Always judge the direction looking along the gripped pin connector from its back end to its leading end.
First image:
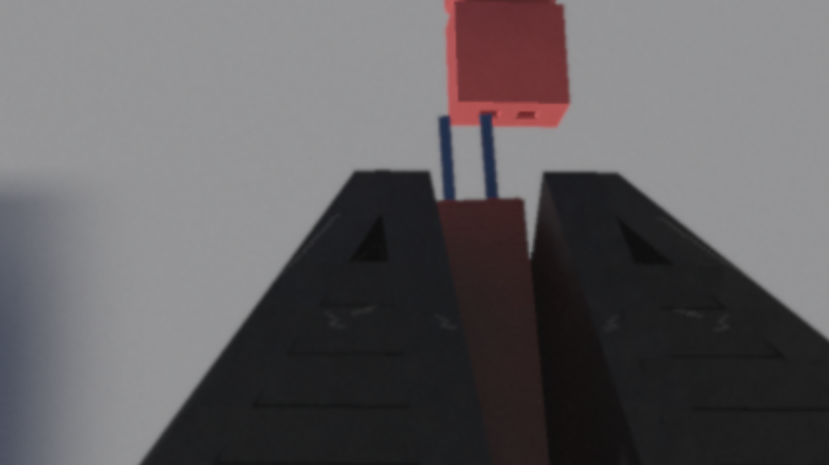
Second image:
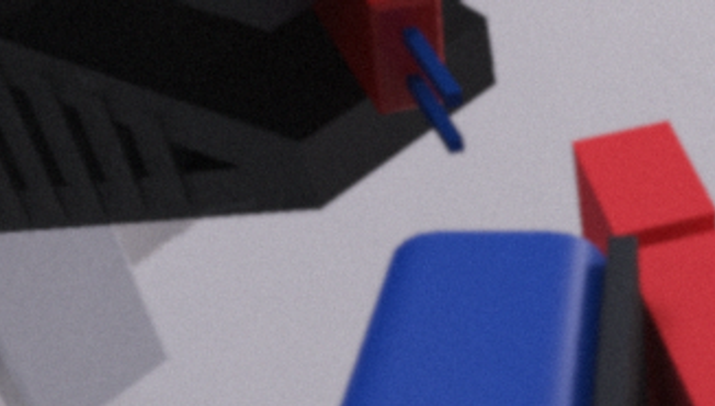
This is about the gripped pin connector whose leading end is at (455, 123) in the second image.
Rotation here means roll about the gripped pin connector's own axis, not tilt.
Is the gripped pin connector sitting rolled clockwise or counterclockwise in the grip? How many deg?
6.5° counterclockwise

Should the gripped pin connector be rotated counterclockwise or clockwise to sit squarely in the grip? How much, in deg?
6.5° clockwise
